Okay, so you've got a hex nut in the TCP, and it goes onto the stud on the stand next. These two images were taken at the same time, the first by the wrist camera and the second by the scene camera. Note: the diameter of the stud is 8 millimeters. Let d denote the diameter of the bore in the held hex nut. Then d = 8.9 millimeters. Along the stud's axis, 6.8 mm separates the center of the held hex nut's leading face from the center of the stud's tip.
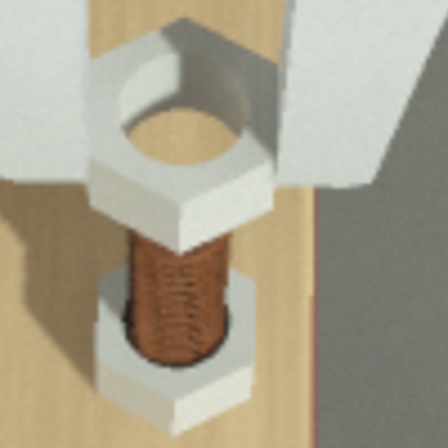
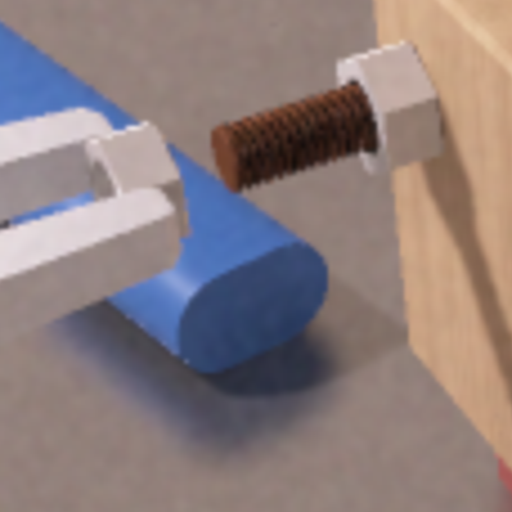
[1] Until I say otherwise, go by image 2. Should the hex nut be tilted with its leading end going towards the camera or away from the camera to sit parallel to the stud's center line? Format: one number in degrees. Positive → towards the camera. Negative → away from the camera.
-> 0
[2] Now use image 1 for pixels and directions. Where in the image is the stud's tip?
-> (179, 214)
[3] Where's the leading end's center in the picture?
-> (181, 163)
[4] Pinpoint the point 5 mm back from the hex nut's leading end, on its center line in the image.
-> (182, 124)
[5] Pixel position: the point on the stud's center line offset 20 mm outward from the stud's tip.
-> (185, 53)
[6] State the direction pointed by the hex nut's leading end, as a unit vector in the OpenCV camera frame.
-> [0.01, 0.33, 0.94]
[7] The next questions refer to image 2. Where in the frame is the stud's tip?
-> (223, 160)
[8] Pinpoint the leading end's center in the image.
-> (166, 179)
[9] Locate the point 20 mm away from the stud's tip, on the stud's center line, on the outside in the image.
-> (53, 214)
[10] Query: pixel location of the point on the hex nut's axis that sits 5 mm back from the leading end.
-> (123, 192)
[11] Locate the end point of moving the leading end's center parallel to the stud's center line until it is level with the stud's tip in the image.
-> (223, 161)
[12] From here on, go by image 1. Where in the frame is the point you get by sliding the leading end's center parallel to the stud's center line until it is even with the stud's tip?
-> (179, 213)
